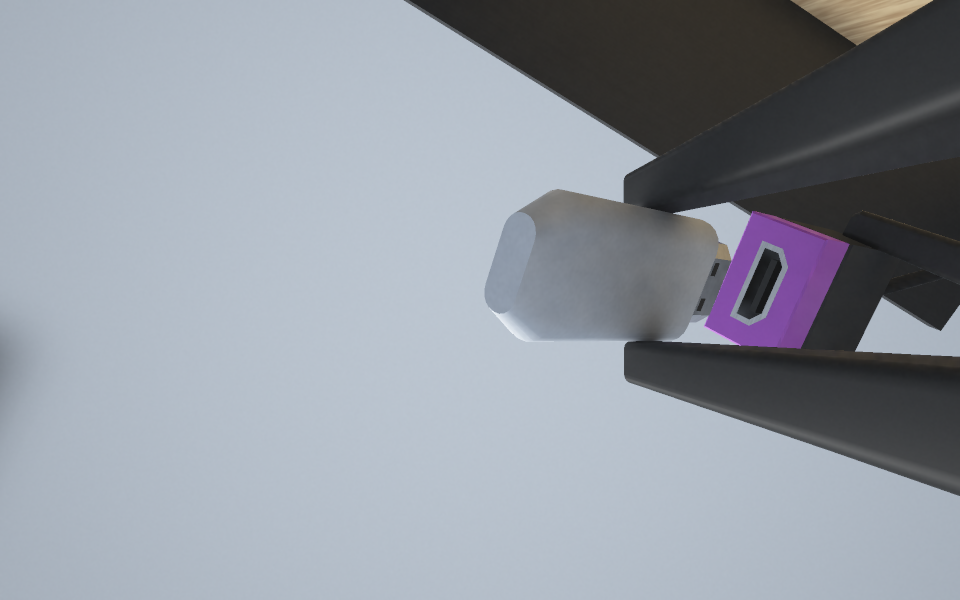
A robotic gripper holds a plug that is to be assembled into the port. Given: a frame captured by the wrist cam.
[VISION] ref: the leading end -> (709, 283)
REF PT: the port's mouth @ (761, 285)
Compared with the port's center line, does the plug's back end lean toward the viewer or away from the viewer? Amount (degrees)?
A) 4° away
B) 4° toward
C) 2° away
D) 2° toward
D
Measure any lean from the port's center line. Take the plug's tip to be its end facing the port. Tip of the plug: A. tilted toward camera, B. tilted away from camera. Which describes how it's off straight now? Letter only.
B
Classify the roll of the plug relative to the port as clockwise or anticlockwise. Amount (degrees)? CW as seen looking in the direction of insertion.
anticlockwise, 1°
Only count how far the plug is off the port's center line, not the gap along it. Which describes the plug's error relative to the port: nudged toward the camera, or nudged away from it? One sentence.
It's nudged toward the camera.
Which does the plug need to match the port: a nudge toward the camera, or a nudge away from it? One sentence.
It needs a nudge away from the camera.
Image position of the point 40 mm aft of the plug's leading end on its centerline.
(553, 267)
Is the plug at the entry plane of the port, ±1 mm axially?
no
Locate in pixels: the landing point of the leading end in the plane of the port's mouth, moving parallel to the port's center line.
(790, 291)
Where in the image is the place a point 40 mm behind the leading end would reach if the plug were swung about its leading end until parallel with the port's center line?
(546, 266)
